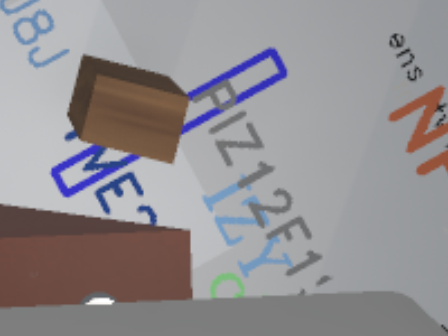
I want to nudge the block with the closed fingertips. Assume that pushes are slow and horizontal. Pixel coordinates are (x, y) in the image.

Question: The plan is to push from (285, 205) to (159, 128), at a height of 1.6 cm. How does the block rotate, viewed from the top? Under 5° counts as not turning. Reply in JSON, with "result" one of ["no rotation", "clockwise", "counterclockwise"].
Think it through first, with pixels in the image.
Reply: In the image, it goes mostly left.
The center of mass is at (126, 106).
The push's line passes through the center of mass.
Pushing left, through the center of mass, slides it with almost no turn.
Answer: {"result": "no rotation"}
